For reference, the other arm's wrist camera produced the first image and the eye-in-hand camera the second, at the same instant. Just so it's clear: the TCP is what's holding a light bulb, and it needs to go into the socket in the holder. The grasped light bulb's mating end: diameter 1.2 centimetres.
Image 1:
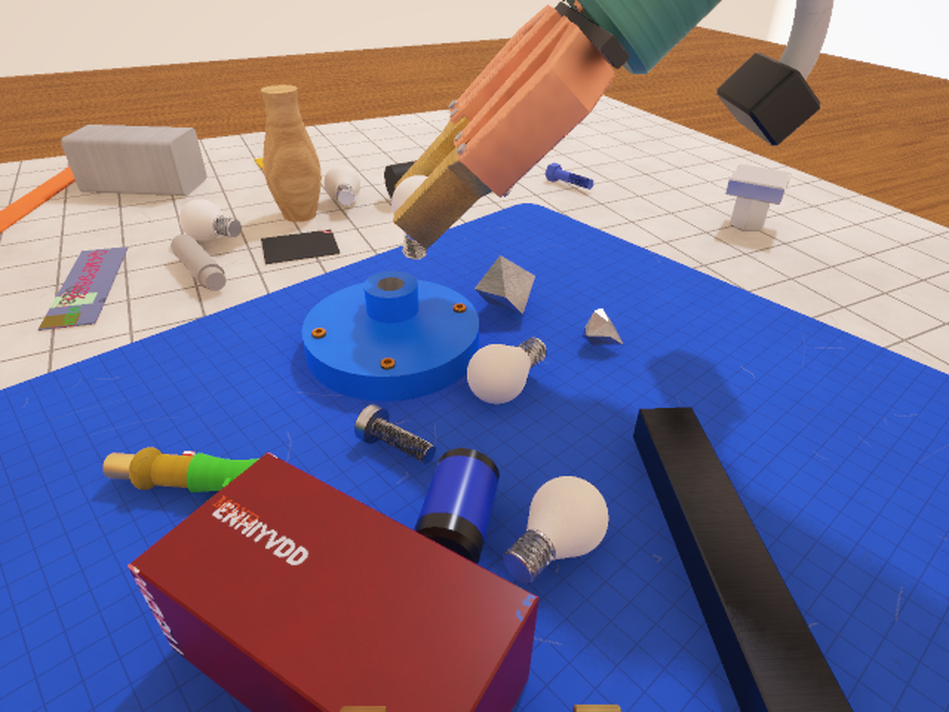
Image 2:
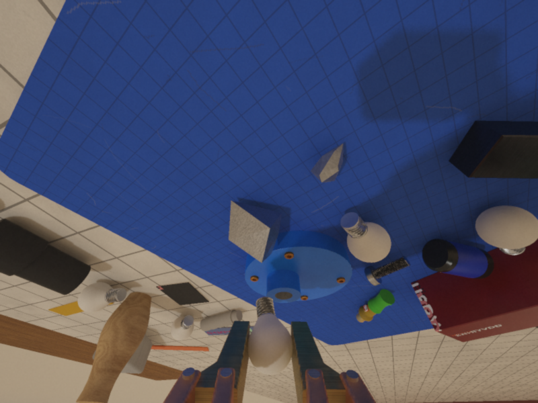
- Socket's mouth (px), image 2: (283, 295)
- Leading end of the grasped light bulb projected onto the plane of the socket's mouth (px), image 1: (415, 269)
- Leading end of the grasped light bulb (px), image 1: (414, 253)
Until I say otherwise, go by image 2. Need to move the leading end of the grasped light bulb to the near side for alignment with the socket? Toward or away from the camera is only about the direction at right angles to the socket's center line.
No
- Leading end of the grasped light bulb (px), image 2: (264, 301)
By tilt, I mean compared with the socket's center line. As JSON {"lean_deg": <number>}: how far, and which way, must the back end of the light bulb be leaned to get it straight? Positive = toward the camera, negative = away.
{"lean_deg": -8}
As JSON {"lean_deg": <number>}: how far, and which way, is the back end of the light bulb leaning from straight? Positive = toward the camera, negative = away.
{"lean_deg": 8}
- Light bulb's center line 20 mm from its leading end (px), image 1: (418, 218)
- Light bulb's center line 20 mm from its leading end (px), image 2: (268, 332)
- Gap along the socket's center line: 9.0 mm
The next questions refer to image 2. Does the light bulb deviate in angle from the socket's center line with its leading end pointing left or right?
Left
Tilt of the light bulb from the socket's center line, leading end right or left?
Left
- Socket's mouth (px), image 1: (390, 283)
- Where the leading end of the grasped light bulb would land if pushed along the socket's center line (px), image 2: (264, 288)
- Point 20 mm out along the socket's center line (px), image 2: (284, 325)
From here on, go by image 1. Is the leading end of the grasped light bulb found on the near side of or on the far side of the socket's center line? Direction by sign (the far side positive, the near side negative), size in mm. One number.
+13.5
